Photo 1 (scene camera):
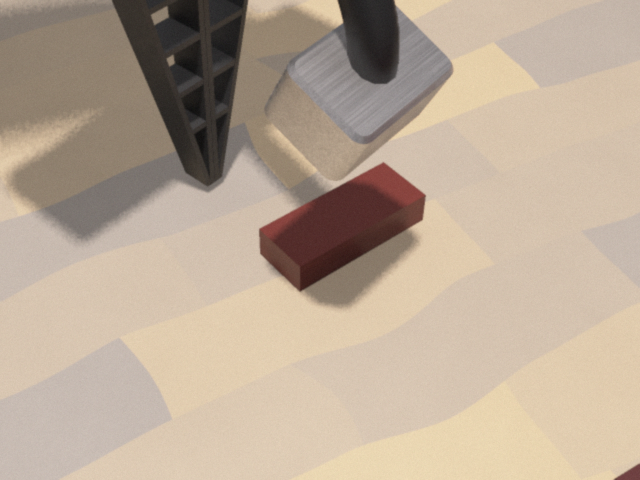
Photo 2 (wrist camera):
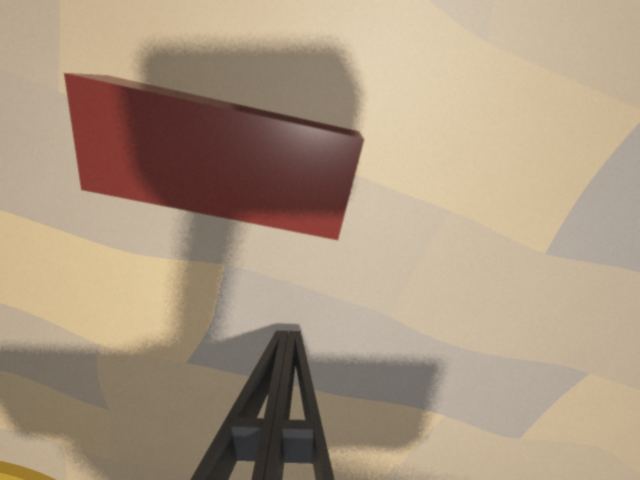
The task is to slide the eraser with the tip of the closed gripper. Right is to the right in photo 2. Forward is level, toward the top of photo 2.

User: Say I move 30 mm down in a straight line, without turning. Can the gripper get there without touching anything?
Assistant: No
